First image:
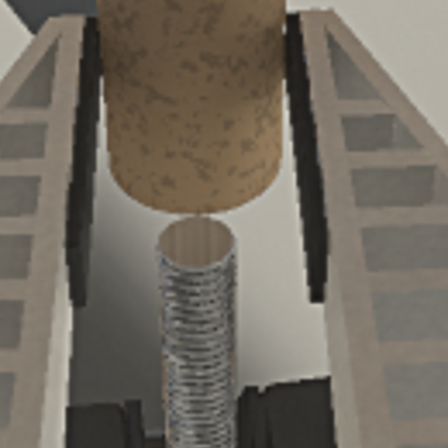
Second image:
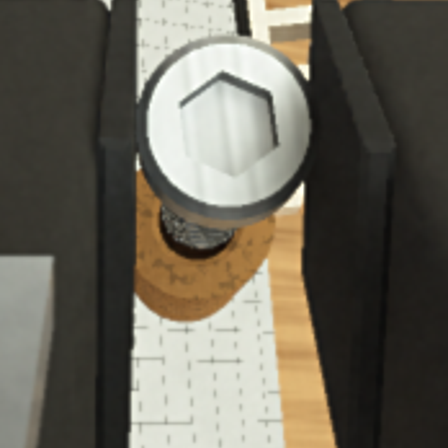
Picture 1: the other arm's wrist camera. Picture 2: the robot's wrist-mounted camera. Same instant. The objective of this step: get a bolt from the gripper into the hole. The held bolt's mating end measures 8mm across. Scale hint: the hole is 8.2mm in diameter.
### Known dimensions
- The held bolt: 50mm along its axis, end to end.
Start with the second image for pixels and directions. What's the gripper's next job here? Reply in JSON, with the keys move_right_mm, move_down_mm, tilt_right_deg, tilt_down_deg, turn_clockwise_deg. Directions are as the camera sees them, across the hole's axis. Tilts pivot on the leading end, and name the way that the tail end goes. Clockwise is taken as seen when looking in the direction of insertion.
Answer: {"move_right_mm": 0.0, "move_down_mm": -0.1, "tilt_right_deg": 0, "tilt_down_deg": 0, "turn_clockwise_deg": 0}
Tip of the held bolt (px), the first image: (196, 241)
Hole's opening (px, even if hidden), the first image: (195, 156)
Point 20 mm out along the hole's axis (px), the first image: (197, 302)
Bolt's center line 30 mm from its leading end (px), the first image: (200, 428)
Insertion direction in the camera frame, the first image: [-0.05, -0.85, -0.53]
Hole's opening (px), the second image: (197, 219)
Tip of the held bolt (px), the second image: (201, 208)
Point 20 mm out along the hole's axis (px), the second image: (204, 196)
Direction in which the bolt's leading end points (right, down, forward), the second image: [-0.01, 0.28, 0.96]
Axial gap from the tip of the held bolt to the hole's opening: 11.2 mm
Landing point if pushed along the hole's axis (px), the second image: (197, 220)
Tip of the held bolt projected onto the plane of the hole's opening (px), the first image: (194, 155)
